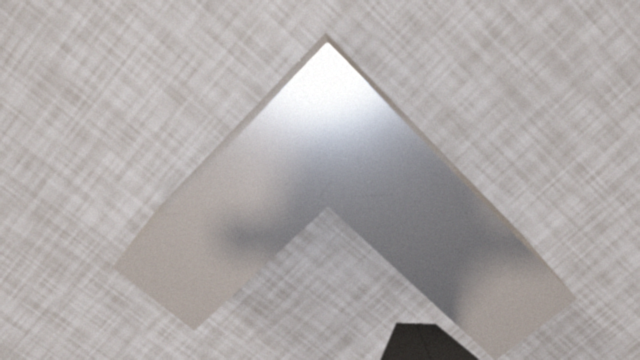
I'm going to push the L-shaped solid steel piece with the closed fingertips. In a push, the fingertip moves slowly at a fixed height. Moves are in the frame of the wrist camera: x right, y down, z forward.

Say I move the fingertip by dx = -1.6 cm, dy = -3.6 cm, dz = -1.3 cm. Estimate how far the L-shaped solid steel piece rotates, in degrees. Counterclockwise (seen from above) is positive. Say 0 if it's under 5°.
22

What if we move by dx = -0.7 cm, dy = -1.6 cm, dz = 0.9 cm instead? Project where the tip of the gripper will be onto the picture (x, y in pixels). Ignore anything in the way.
[378, 264]
